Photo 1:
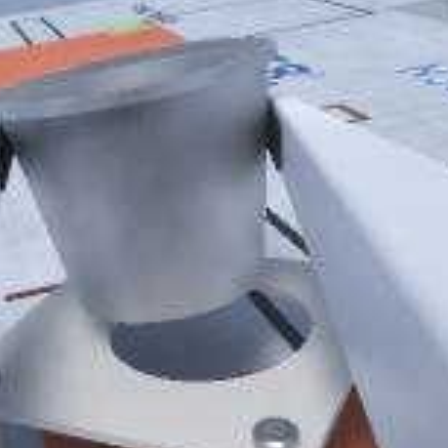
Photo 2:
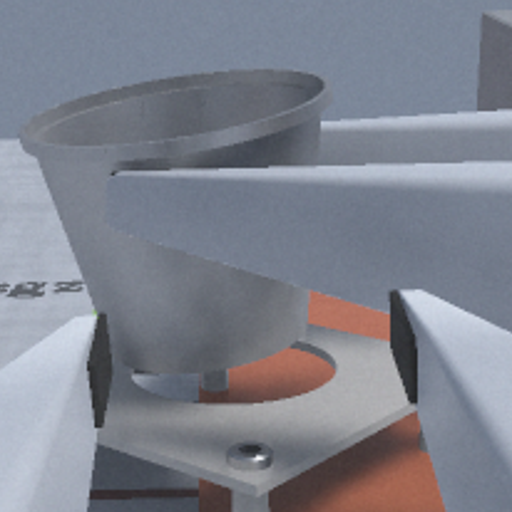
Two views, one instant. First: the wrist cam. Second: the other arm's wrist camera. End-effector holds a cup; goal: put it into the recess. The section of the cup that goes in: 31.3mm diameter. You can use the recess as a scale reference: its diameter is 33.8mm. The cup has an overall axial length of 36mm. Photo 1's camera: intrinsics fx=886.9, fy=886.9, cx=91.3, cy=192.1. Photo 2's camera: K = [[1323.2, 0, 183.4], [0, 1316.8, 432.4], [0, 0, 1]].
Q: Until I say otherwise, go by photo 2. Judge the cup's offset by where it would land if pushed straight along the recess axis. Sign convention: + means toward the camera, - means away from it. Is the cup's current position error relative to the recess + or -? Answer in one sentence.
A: The error is +.

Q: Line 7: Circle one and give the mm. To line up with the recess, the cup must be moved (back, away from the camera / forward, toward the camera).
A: Back, away from the camera, 5 mm

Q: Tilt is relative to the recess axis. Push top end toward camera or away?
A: away

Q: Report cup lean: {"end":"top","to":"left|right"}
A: {"end":"top","to":"left"}

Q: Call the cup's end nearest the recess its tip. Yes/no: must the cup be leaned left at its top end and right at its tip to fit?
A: no

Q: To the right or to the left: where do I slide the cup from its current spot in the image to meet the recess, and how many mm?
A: To the right, 4 mm

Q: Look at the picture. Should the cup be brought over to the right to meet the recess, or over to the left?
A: right

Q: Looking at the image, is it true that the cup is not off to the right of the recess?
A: Yes
